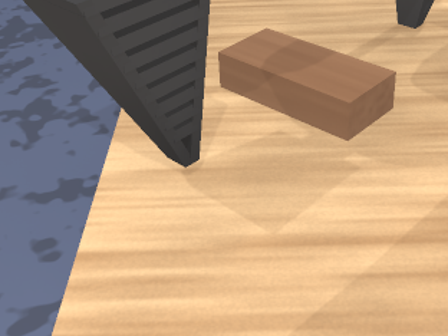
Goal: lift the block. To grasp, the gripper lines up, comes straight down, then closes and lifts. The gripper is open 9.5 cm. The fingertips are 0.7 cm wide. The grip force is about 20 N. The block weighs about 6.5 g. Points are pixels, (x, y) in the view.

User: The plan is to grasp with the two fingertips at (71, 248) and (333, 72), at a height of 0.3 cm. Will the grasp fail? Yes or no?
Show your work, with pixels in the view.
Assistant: Way in: clear.
The fingers overlap it by 0.9 cm from their tips.
Width at the pads: 2.0 cm
Once gripped, the pads press on it head-on.
Weight: about 6.5 g
Center of mass: (303, 79), 0.1 cm horizontally from the middle of where it's gripped
The pads can hold that.
Answer: No
